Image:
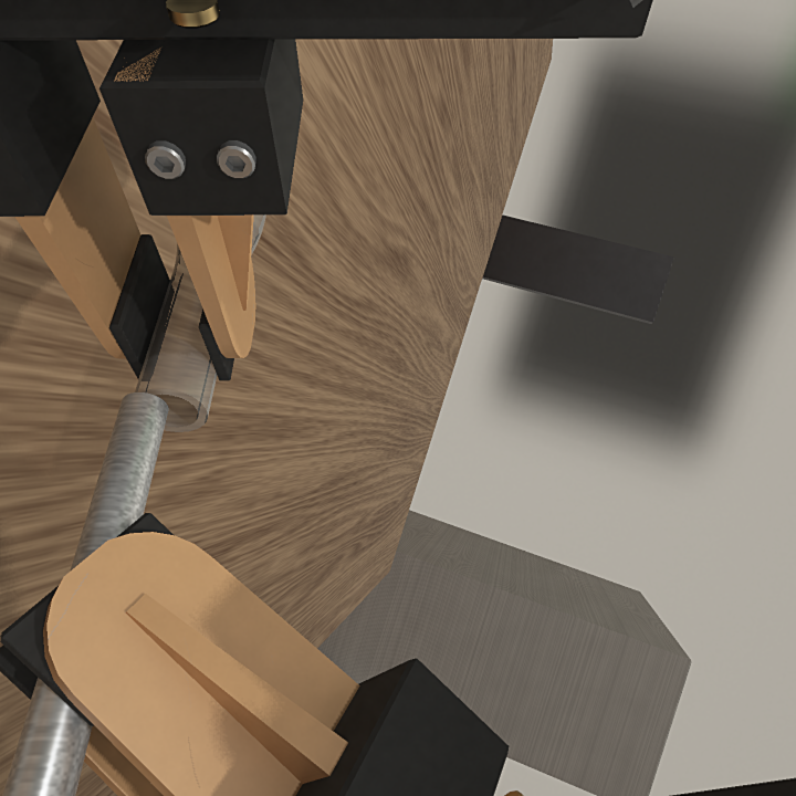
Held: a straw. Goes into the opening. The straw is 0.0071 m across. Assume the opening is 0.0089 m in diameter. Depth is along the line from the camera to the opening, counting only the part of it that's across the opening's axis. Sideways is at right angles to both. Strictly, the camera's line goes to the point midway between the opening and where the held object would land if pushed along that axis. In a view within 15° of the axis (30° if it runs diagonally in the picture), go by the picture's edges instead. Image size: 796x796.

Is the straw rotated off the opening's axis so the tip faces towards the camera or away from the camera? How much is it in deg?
Away, 1°
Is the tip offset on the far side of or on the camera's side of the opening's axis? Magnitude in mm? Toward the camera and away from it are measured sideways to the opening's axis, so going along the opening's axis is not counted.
Camera's side, 0.8 mm
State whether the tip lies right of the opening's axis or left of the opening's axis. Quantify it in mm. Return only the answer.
Left, 3.8 mm
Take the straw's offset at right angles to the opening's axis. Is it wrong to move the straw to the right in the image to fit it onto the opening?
No
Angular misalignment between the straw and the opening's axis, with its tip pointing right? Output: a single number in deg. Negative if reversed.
-1
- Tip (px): (145, 406)
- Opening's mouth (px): (170, 411)
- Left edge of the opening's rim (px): (141, 404)
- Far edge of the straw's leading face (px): (142, 418)
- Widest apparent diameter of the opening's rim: 58 px
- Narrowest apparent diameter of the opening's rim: 31 px
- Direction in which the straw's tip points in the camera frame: [-0.03, -0.79, 0.62]
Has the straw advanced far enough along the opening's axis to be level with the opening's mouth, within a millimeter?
Yes
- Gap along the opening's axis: 0.7 mm
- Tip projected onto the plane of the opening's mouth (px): (146, 402)
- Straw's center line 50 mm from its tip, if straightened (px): (36, 767)
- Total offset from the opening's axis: 3.9 mm
